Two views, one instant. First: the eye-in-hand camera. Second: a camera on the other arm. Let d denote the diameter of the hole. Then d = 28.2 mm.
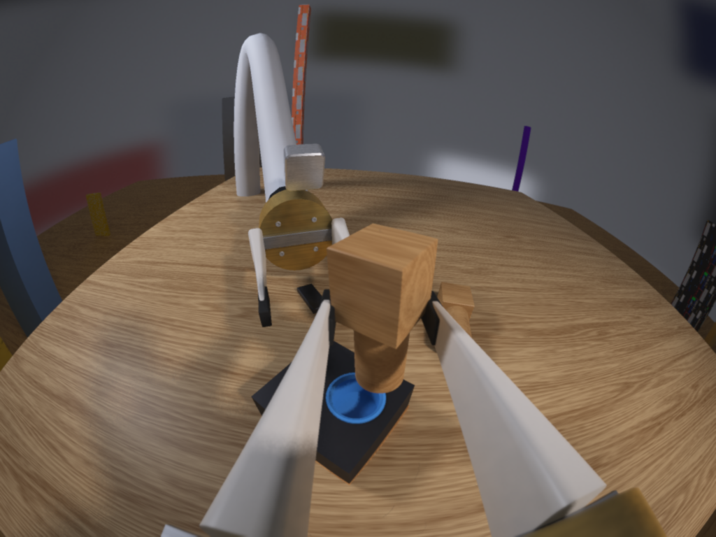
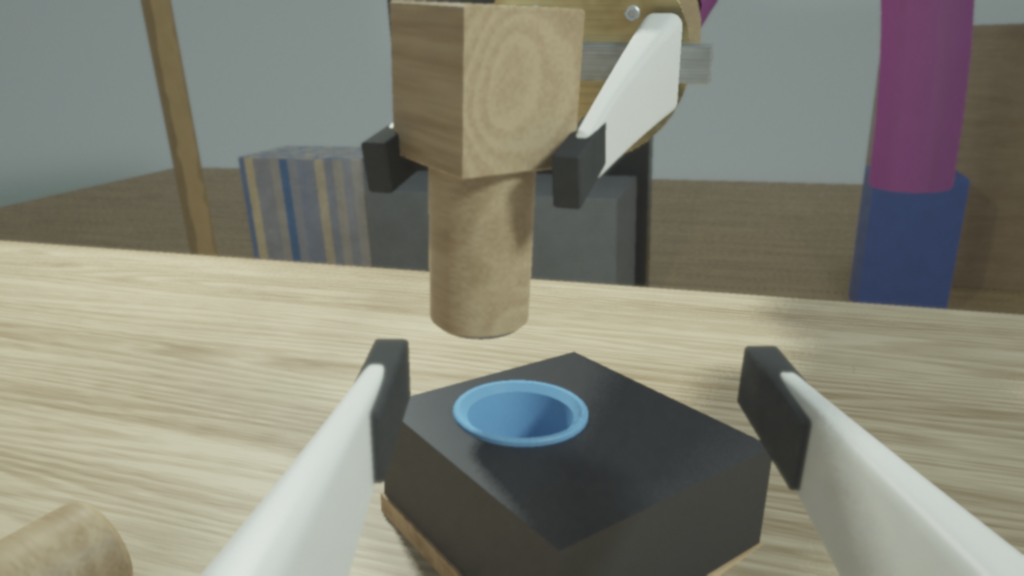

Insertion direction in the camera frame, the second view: [-0.03, 0.96, 0.29]
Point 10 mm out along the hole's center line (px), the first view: [356, 387]
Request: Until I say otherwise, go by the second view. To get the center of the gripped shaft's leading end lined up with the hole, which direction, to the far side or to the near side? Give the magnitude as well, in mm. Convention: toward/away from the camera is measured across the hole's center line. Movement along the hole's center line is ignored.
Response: 4 mm to the near side
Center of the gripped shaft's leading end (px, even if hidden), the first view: [379, 376]
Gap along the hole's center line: 23 mm
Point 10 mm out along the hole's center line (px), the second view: [521, 372]
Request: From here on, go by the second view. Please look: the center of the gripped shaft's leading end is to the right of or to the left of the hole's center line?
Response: Left
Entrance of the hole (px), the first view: [356, 396]
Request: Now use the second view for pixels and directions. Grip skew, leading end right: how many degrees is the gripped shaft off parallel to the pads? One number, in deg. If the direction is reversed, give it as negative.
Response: -2
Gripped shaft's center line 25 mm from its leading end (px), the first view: [381, 342]
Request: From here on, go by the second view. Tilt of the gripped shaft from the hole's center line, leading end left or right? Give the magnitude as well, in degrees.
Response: 1 deg left
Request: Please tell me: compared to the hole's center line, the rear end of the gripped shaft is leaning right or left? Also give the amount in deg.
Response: 1 deg right
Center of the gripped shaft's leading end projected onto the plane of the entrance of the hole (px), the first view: [376, 396]
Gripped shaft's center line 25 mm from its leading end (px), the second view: [481, 228]
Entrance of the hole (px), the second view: [520, 407]
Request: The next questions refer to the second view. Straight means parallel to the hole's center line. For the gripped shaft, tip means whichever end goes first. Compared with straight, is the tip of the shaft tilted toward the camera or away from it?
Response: The tip is tilted 5° away from the camera.
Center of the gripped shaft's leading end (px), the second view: [479, 320]
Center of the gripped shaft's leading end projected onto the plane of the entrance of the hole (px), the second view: [478, 400]
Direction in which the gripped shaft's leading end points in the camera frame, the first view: [0.02, 0.87, 0.48]
